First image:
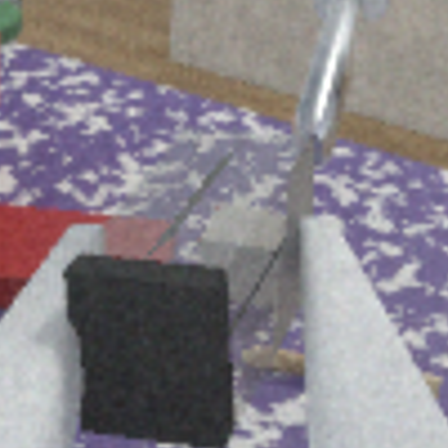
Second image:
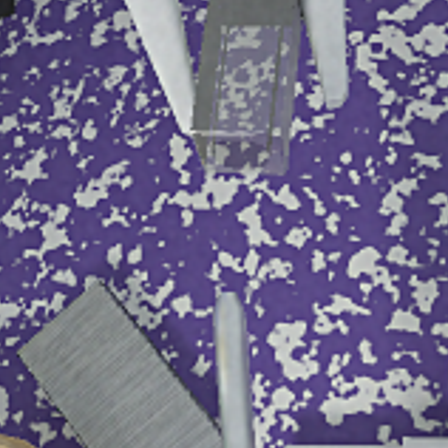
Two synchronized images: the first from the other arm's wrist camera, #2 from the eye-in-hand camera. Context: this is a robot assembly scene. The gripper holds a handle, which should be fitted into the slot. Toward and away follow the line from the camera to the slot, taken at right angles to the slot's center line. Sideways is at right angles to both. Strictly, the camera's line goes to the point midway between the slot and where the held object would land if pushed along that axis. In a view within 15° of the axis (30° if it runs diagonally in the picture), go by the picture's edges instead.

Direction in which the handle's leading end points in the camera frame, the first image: [-0.10, 0.43, -0.90]
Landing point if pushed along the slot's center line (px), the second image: (241, 164)
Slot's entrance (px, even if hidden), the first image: (252, 201)
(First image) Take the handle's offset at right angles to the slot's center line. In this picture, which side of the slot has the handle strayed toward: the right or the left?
It has strayed toward the right.
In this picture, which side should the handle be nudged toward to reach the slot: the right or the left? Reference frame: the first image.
It should be nudged toward the left.
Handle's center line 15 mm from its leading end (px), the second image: (233, 371)
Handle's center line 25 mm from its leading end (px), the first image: (325, 90)
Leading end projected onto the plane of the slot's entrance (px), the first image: (256, 234)
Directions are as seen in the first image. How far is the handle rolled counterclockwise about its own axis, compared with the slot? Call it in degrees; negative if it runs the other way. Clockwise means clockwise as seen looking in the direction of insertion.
-2.2
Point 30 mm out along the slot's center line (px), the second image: (225, 300)
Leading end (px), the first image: (309, 150)
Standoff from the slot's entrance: 28 mm
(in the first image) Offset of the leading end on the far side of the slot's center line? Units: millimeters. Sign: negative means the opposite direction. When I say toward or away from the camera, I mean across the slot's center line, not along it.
4
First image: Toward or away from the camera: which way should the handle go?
Toward the camera
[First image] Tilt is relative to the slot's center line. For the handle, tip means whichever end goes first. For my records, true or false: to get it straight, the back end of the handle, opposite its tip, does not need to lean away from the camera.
True
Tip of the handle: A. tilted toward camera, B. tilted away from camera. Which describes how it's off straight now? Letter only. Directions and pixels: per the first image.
A
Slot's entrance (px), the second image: (240, 155)
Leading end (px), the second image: (227, 295)
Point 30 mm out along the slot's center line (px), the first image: (311, 115)
